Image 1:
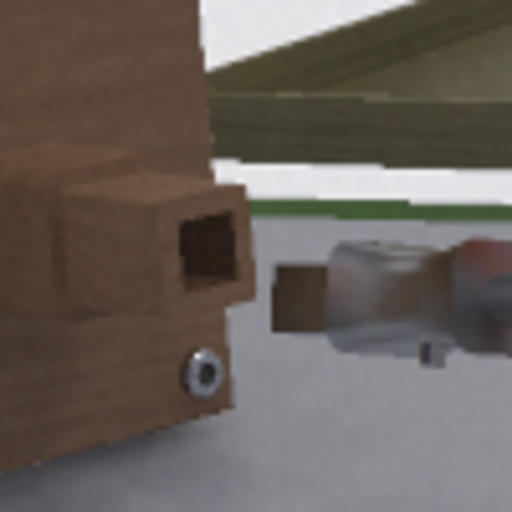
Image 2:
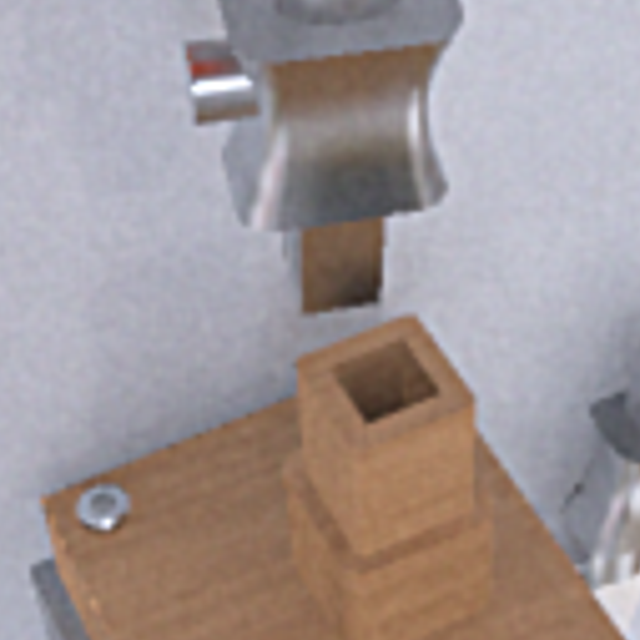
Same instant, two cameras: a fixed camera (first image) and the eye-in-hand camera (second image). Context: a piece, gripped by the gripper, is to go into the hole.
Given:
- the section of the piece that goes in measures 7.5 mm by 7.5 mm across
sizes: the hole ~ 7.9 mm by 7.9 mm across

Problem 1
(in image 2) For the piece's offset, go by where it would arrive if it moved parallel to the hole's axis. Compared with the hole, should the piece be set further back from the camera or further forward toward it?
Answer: Further forward

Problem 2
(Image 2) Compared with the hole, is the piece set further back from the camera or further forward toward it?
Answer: Further back

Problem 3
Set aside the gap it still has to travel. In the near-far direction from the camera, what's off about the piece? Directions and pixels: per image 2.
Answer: It's too far from the camera.

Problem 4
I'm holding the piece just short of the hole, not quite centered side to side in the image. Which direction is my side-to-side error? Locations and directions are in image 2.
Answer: Leftward.

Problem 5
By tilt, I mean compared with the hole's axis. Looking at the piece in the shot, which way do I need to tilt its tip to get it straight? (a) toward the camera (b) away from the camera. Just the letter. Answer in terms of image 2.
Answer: a

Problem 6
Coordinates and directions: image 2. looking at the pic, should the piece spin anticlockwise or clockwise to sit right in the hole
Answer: anticlockwise

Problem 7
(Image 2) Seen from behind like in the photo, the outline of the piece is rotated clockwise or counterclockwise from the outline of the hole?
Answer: clockwise

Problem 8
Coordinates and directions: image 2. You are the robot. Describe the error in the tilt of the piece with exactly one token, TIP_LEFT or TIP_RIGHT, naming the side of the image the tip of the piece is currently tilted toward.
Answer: TIP_LEFT

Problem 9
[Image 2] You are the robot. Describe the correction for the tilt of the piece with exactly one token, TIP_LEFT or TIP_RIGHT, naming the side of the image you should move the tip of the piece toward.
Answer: TIP_RIGHT

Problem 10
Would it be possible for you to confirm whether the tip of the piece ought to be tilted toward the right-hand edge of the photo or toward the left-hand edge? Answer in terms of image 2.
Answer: It ought to be tilted toward the right-hand edge.
